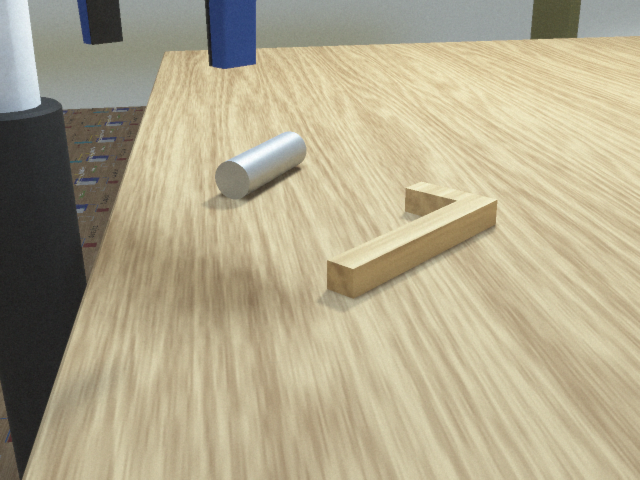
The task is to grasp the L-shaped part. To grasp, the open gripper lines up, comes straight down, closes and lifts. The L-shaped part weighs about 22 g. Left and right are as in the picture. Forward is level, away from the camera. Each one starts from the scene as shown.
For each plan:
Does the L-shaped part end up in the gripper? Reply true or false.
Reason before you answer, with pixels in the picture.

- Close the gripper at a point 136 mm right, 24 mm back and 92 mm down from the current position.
Open fingertips: [359, 214] and [523, 268]
Their height above the table: 7 mm
Way in: clear.
The fingers overlap it by 7 mm from their tips.
Width at the pads: 16 mm
Once gripped, the pads press on it head-on.
Weight: about 22 g
Center of mass: [424, 231], 7 mm horizontally from the middle of where it's gripped
The pads can hold that.
Answer: true

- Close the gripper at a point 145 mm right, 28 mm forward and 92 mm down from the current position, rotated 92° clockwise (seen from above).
Open fingertips: [372, 228] and [492, 186]
Their height above the table: 7 mm
Way in: clear.
The fingers overlap it by 8 mm from their tips.
Width at the pads: 17 mm
Once gripped, the pads press on it head-on.
Weight: about 22 g
Center of mass: [424, 231], 46 mm horizontally from the middle of where it's gripped
The pads can hold that.
Answer: true

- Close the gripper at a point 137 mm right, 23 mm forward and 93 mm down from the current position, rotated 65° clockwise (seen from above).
Open fingertips: [399, 243] and [444, 184]
Their height above the table: 5 mm
Way in: a finger hits the L-shaped part at [416, 230].
Answer: false
